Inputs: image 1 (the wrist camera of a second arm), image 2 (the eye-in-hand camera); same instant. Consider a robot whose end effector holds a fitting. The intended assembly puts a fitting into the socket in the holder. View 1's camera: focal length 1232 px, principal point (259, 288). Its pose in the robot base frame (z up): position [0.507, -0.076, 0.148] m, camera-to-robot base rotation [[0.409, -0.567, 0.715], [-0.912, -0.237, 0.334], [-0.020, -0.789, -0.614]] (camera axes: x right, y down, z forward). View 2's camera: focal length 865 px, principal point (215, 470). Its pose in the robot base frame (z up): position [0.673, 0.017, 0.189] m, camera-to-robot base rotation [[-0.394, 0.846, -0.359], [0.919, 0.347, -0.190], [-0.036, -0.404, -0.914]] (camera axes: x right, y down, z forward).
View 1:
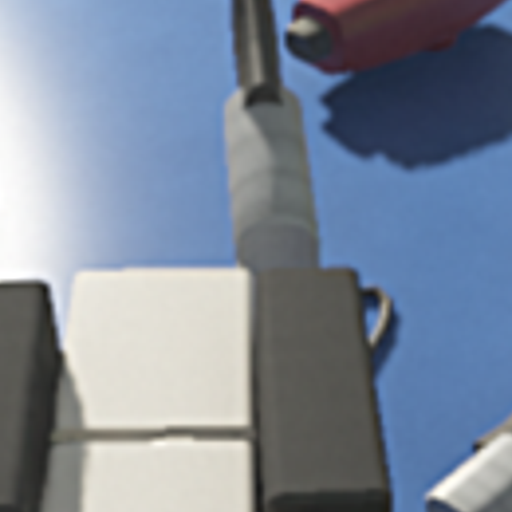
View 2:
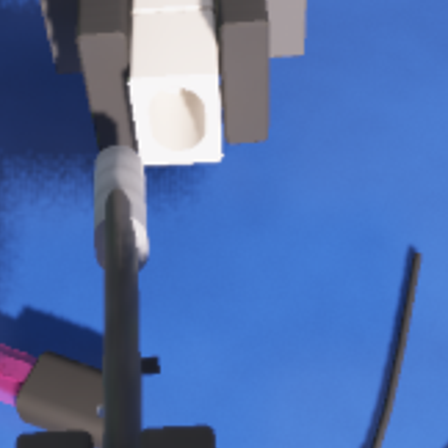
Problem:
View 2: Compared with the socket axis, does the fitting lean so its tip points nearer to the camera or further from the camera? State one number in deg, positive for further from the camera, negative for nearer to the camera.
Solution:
8
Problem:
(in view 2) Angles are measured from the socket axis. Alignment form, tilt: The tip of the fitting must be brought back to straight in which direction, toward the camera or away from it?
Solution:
The tip must be brought back 8° toward the camera.
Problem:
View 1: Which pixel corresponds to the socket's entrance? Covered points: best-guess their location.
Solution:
(169, 348)
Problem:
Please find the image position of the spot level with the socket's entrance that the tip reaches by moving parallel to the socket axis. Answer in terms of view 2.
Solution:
(122, 127)
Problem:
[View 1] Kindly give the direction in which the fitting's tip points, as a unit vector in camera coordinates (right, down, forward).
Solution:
[0.07, 0.77, -0.63]
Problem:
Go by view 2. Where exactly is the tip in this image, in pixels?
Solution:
(120, 174)
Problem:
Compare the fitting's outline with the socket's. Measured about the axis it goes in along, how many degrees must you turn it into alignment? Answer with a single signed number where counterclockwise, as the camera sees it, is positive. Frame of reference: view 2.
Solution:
+4 degrees
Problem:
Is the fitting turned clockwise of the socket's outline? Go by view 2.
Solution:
Yes.
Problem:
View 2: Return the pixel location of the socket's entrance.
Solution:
(177, 121)
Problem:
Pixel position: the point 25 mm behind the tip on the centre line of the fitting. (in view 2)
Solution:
(121, 277)
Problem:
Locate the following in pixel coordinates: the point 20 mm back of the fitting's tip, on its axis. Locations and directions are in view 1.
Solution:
(263, 112)
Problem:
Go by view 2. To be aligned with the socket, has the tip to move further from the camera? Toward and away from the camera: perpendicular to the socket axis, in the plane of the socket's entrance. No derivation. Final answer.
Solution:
no
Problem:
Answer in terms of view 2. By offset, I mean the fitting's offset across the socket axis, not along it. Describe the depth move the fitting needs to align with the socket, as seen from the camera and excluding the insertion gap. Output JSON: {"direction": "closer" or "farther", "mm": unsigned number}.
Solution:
{"direction": "closer", "mm": 1.7}
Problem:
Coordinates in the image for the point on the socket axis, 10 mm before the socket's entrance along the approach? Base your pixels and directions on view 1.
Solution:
(174, 268)
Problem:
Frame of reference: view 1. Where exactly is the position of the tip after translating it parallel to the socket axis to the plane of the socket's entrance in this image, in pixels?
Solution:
(282, 351)
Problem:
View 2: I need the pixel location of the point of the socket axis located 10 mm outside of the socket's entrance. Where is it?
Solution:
(177, 164)
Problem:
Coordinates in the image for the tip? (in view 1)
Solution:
(278, 263)
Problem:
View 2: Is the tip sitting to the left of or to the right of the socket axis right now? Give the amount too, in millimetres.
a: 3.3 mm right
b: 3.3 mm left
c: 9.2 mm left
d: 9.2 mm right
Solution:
c
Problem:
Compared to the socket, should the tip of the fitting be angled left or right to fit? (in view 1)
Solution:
Left.
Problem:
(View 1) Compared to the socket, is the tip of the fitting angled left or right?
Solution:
Right.
